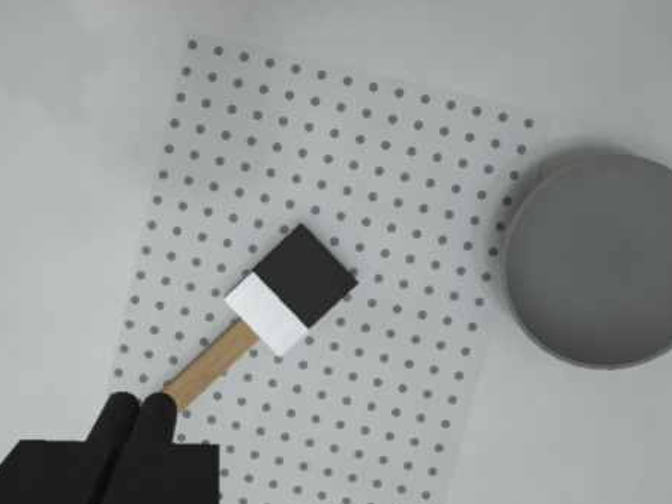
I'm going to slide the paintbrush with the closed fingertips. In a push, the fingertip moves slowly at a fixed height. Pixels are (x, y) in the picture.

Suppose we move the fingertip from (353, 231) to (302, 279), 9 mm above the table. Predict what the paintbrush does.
It slides along with almost no turn.
